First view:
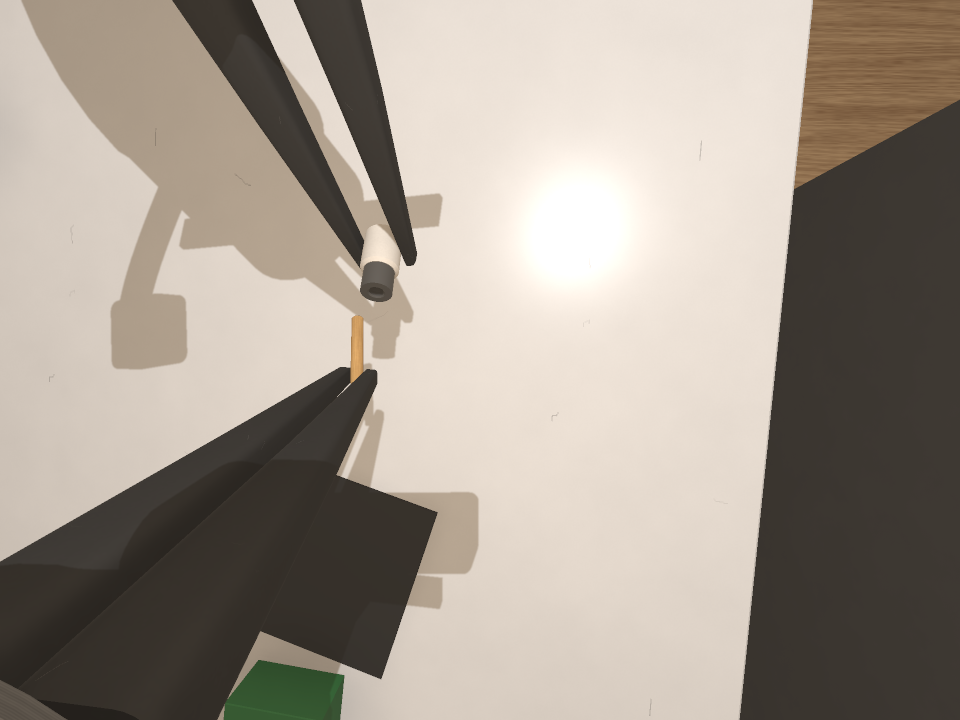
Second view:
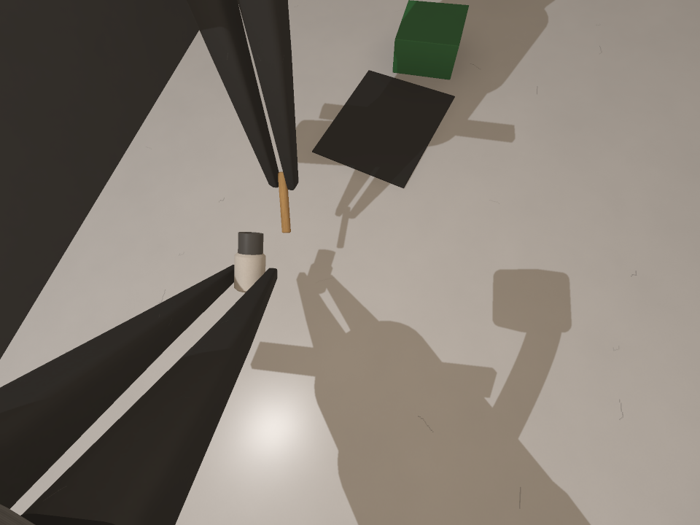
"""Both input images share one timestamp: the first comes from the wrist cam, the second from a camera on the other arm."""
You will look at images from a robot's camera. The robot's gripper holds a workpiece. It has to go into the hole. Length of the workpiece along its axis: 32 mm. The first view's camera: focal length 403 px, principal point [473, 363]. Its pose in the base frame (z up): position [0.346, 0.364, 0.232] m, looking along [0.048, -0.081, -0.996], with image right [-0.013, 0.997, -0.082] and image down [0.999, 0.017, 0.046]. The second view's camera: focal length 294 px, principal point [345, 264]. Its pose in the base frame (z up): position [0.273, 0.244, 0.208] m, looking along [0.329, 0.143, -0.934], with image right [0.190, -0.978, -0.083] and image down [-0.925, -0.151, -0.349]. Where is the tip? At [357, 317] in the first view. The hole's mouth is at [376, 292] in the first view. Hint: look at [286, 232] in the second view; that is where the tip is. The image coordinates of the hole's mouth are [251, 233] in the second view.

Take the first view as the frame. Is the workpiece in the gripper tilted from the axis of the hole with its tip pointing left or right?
Left
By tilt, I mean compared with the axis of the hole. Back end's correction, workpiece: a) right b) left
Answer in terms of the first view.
b
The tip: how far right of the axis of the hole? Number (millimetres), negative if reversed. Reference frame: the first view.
-6
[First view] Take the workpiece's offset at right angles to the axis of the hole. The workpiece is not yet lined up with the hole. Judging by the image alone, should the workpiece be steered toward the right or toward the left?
Toward the right
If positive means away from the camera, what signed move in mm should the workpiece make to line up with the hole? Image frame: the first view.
-20 mm
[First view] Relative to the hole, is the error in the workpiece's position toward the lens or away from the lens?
Away from the lens
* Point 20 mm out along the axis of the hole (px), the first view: [369, 337]
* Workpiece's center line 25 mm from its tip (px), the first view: [356, 370]
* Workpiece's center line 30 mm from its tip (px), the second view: [282, 176]
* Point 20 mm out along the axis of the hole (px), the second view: [252, 192]
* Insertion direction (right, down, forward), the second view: [-0.08, 0.98, 0.17]
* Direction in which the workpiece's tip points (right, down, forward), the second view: [0.04, 0.99, 0.14]
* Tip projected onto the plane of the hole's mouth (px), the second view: [286, 233]
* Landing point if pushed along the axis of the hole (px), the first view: [357, 317]
